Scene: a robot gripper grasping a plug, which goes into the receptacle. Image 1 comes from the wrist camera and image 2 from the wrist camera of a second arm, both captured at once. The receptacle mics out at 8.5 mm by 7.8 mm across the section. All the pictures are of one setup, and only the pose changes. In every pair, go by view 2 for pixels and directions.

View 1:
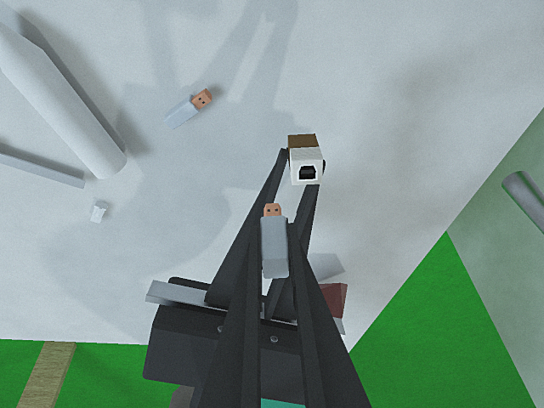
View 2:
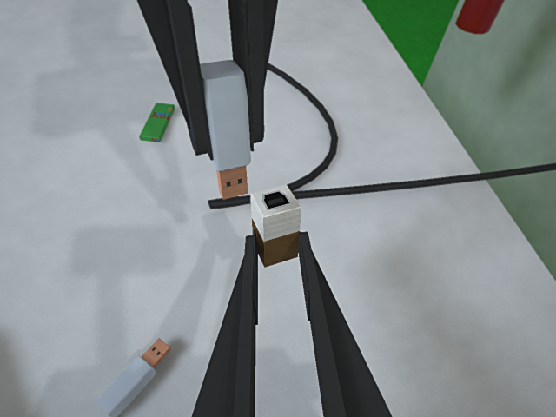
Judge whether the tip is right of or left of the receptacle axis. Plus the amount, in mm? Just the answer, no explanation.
Left, 14.6 mm
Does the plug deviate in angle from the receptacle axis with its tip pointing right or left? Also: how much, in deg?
0°
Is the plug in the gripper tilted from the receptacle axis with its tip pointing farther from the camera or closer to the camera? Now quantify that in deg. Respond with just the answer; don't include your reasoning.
0°
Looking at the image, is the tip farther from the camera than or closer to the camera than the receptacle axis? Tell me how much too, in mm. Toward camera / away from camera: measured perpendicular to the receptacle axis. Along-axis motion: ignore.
Closer, 13.8 mm
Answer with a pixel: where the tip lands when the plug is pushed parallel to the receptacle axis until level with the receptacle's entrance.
(236, 227)
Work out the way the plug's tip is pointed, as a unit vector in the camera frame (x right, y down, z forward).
[-0.01, 0.74, 0.67]
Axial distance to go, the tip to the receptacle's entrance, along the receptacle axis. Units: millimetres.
17.1 mm

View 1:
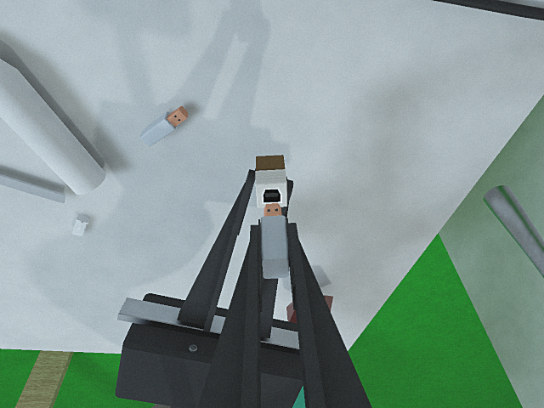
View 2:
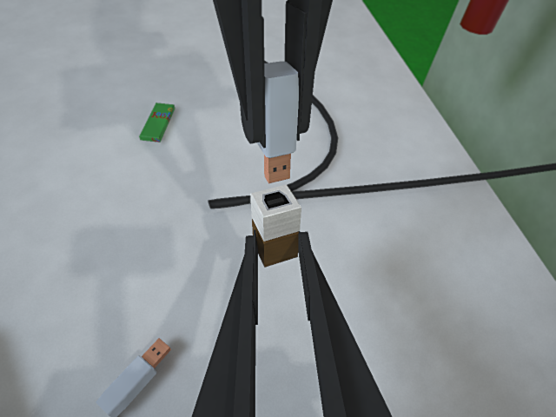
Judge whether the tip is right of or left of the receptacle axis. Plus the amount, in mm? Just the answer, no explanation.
0.0 mm
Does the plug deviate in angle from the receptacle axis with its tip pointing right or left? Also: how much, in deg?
0°
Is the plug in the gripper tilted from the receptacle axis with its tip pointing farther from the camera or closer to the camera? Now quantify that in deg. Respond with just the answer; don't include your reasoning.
0°
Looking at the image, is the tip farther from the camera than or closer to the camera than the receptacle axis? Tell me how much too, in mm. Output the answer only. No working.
0.0 mm
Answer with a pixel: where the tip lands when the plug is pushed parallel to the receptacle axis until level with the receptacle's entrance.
(275, 199)
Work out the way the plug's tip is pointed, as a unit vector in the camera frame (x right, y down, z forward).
[-0.02, 0.74, 0.68]
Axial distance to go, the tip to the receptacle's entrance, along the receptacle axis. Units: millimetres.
11.4 mm

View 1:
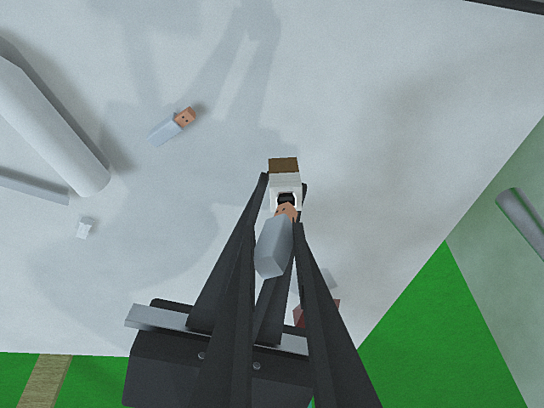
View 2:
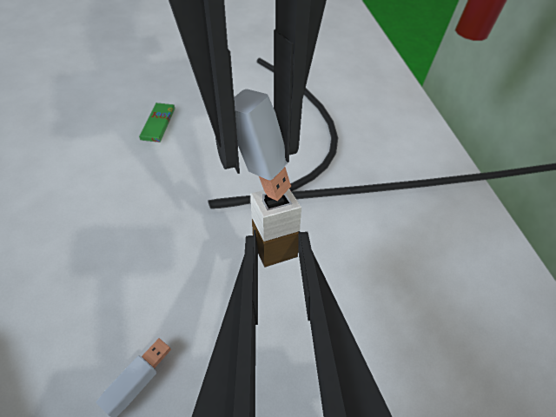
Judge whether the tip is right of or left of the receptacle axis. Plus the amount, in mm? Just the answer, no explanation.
Right, 0.5 mm
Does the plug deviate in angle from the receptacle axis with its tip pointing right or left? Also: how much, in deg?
Right, 14°
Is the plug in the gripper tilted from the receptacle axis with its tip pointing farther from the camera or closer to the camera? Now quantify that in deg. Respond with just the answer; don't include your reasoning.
Farther, 6°
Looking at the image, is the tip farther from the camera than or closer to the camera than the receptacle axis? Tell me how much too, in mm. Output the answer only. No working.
Closer, 1.4 mm
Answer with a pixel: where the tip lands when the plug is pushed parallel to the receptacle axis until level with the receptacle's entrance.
(276, 202)
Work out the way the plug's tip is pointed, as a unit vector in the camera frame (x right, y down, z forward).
[0.22, 0.64, 0.73]
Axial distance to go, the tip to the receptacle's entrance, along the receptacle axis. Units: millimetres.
5.6 mm

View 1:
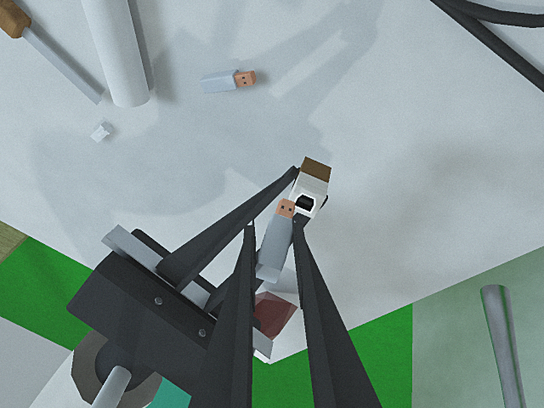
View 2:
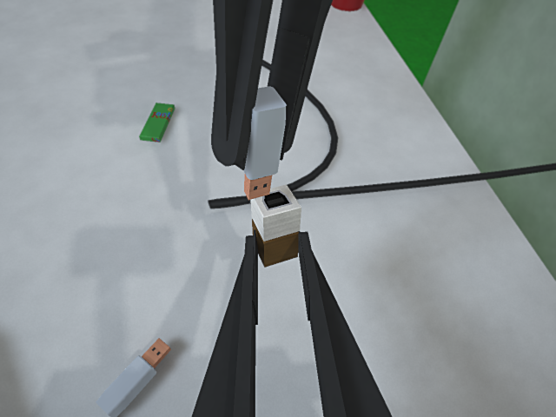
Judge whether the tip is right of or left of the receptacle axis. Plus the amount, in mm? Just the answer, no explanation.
Left, 7.4 mm
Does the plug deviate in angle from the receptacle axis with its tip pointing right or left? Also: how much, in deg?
Left, 6°
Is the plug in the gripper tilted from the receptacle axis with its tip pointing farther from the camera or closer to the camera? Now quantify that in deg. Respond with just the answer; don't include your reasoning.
Farther, 8°
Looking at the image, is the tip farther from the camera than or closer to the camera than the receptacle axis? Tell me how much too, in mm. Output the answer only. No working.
Closer, 2.8 mm
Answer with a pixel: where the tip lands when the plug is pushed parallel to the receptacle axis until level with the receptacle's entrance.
(255, 204)
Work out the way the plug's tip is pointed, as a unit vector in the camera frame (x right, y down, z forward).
[-0.12, 0.63, 0.77]
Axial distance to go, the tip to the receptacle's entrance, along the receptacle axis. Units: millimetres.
7.1 mm

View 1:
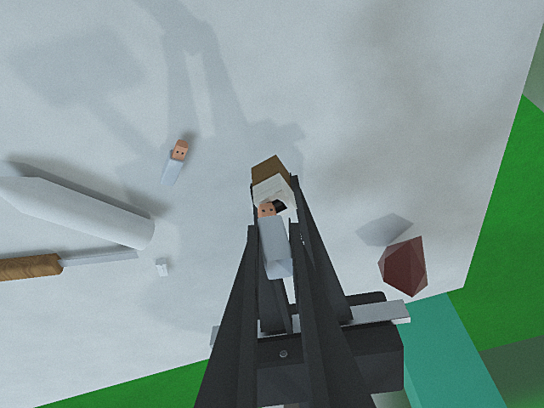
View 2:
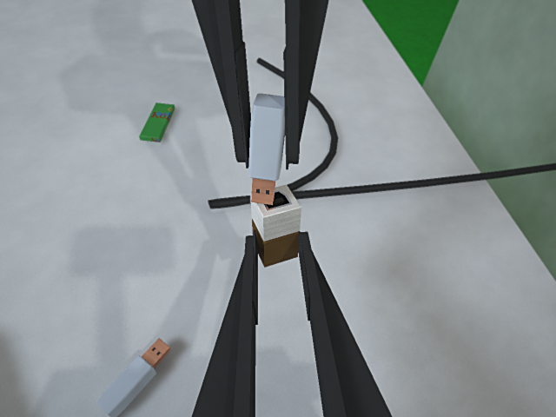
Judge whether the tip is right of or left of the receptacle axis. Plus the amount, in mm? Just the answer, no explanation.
Left, 4.6 mm
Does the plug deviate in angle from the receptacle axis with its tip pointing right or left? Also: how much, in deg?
Left, 4°
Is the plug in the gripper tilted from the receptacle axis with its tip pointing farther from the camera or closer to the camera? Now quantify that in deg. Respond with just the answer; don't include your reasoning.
Closer, 4°
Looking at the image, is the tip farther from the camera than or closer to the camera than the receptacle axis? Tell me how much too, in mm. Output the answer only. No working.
Farther, 0.2 mm
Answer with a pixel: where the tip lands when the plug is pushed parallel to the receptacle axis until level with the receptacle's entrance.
(263, 199)
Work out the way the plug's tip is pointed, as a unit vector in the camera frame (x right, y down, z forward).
[-0.09, 0.78, 0.62]
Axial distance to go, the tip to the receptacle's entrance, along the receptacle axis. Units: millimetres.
0.6 mm

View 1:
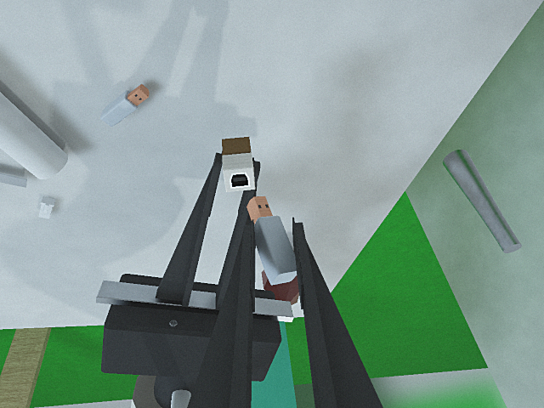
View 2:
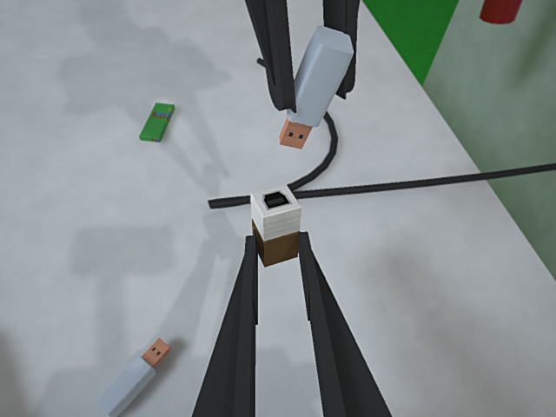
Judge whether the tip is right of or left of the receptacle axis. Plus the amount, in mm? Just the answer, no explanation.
Right, 4.8 mm
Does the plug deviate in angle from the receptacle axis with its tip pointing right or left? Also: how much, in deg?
Left, 17°
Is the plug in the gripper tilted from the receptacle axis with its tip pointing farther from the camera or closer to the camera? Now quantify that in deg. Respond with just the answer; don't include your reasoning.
Farther, 11°
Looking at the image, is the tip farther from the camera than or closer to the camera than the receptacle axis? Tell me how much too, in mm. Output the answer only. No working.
Farther, 6.8 mm
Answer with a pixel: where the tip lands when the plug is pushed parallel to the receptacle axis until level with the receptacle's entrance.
(288, 188)
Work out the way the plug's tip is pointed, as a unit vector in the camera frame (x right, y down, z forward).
[-0.30, 0.57, 0.77]
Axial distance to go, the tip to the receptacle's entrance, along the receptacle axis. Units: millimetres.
22.1 mm
